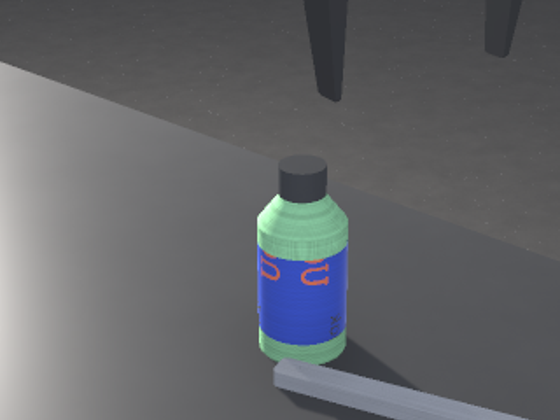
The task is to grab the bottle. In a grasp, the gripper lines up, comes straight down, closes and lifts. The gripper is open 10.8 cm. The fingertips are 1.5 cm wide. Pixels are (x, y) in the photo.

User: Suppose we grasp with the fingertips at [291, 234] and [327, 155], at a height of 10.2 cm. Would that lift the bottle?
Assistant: Yes.
